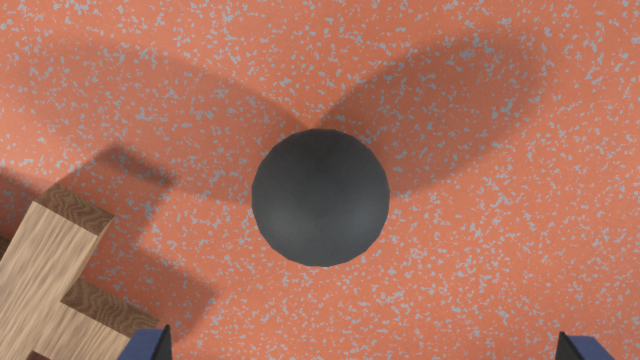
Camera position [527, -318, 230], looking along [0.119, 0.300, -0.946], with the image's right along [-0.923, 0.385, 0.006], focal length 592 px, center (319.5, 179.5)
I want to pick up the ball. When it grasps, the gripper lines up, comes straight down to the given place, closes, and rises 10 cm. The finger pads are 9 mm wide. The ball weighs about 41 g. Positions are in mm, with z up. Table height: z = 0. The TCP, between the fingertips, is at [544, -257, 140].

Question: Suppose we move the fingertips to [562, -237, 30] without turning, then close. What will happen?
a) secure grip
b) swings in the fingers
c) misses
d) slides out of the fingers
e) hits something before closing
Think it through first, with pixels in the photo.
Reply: Open fingertips: [222, 229] and [409, 233]
Their height above the table: 30 mm
Way in: clear.
The fingers overlap it by 19 mm from their tips.
Width at the pads: 46 mm
Once gripped, the pads press on it about 20° from head-on.
Weight: about 41 g
Center of mass: [320, 197], 11 mm horizontally from the middle of where it's gripped
The pads can hold that.
Answer: a

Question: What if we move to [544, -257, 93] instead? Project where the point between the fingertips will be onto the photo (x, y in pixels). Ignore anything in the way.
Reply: [350, 239]
